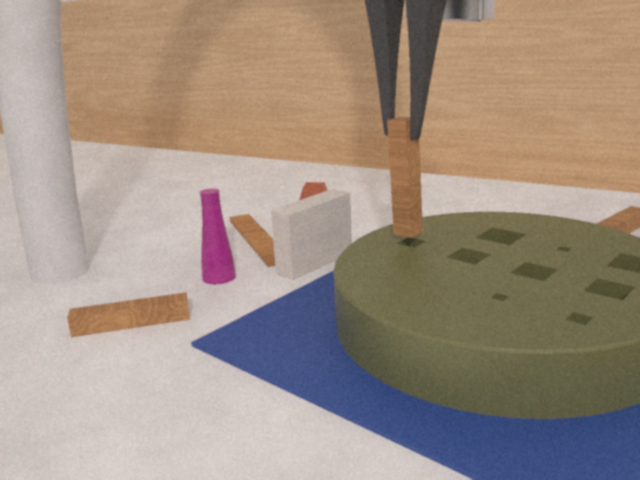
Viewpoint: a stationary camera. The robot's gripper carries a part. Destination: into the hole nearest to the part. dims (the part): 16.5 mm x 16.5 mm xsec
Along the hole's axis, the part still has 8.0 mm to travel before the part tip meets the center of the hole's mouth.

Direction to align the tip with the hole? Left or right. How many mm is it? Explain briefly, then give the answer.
Tip at (408, 233), hole at (411, 242)
Gap along the axis ≈ 8.0 mm
Pushed straight in, it lands at (408, 242)
Its miss has a component of 3.1 px left
Scale that way ≈ 1.29 px/mm
Offset = 3.1 / 1.29 = 2.4 mm
Answer: 2.4 mm right
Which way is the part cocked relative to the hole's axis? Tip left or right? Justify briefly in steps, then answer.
Tip at (408, 233)
50 mm back along its center line: (405, 170)
If it were straight, that would be at (408, 170)
The difference has a component of 2.7 px left
At about 1.34 px/mm, that's 2.7 / 1.34 = 2.0 mm
Its upper end leans asin(2.0 / 50) = 2° that way, so its tip points right
Answer: right
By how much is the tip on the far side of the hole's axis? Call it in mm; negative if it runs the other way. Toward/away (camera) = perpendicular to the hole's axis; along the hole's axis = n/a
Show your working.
Tip at (408, 233), hole at (411, 242)
Gap along the axis ≈ 8.0 mm
Pushed straight in, it lands at (408, 242)
Its miss has a component of 0.5 px toward the camera
Scale that way ≈ 0.45 px/mm
Offset = 0.5 / 0.45 = 1.1 mm
Answer: -1.1
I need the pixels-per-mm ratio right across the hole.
1.3
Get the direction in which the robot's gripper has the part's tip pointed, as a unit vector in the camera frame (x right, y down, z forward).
[0.09, 0.95, 0.31]
